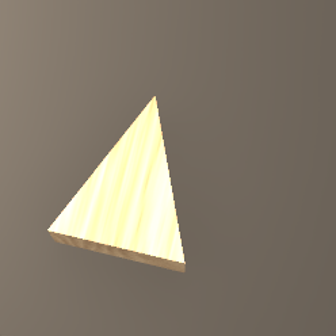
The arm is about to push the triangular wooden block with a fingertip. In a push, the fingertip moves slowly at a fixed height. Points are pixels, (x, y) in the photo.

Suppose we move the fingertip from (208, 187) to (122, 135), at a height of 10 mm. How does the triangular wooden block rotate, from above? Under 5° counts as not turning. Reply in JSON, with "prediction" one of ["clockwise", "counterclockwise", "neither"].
{"prediction": "counterclockwise"}
